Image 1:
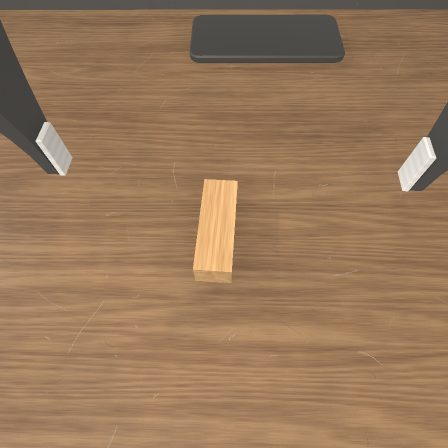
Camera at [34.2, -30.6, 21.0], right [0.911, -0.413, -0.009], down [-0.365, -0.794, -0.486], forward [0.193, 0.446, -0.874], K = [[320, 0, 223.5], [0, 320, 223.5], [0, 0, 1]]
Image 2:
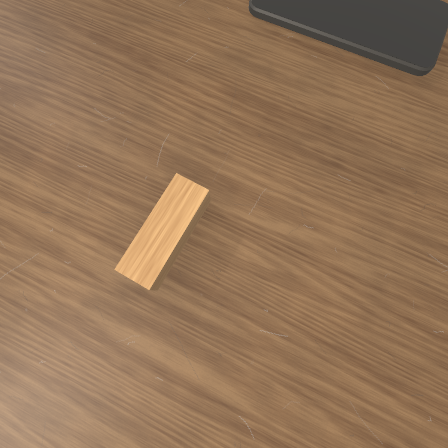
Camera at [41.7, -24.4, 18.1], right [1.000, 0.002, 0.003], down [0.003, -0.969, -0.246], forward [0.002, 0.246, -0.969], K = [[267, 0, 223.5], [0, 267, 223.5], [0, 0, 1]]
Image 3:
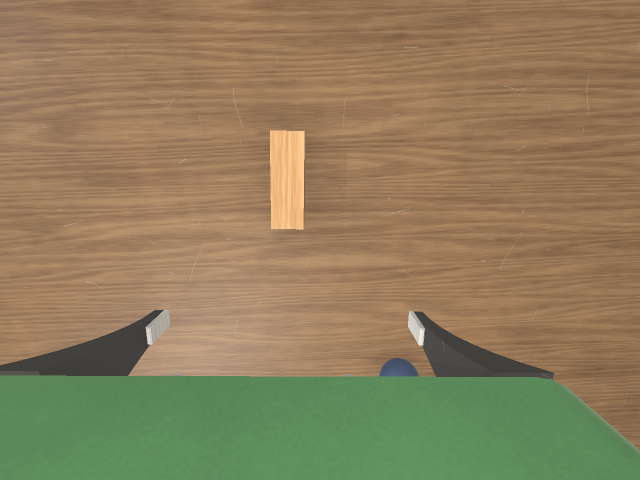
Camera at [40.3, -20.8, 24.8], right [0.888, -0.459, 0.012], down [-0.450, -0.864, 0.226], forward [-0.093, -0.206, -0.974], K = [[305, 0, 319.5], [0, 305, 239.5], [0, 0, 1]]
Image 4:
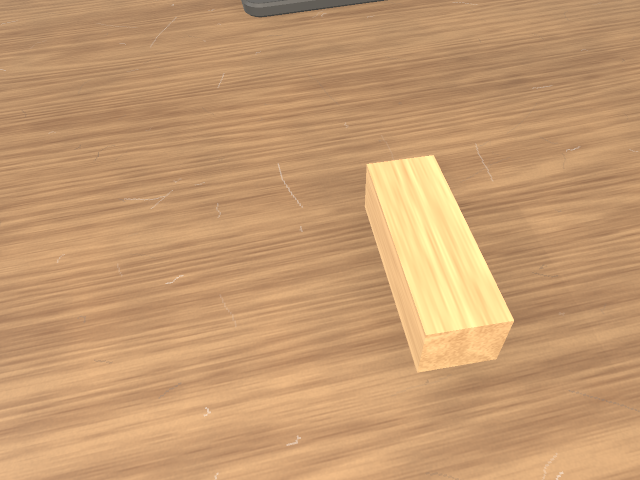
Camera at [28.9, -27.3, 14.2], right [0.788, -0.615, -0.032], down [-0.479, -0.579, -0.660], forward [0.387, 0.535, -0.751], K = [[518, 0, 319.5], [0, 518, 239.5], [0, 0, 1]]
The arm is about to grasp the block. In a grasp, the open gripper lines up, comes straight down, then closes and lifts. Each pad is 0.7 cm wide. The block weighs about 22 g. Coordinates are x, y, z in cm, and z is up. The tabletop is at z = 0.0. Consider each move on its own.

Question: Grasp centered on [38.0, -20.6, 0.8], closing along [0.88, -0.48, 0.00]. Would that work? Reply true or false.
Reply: true

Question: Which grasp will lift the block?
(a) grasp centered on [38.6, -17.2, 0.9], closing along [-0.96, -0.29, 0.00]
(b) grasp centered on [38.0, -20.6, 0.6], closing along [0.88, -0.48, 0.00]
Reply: (b)

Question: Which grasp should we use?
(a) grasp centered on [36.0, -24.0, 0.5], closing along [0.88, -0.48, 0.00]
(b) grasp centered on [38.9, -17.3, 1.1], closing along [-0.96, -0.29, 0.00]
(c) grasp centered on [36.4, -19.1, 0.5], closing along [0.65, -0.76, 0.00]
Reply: (c)

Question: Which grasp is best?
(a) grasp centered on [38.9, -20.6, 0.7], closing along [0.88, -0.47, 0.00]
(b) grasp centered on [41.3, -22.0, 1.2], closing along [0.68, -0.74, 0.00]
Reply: (a)

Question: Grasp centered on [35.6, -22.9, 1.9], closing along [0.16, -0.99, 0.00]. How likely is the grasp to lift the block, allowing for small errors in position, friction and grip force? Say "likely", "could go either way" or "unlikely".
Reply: unlikely

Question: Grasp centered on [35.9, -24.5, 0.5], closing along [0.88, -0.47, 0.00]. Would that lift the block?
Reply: No.

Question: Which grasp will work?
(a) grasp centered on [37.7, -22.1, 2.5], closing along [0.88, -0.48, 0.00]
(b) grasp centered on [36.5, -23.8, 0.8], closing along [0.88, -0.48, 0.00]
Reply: (b)

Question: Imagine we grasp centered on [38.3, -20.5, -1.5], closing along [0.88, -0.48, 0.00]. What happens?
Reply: A finger hits the table on the way in.

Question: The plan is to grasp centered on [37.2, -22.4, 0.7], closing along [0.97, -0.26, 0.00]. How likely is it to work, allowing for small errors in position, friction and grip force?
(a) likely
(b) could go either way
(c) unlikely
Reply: a
